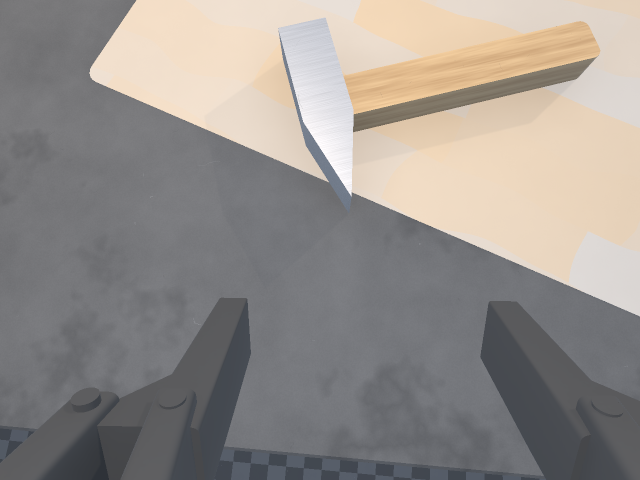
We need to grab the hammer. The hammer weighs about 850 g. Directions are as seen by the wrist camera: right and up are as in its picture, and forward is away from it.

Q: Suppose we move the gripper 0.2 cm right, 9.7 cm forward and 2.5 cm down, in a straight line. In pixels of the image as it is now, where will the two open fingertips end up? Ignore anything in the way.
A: [285, 338] and [413, 340]

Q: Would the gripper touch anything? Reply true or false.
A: false

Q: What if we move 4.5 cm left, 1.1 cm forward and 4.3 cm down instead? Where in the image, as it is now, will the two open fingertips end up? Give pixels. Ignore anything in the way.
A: [102, 463] and [314, 468]

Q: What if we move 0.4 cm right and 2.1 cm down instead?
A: [264, 405] and [499, 409]

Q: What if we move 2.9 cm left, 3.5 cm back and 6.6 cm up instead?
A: [66, 18] and [400, 17]

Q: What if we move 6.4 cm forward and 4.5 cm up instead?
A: [273, 187] and [426, 188]
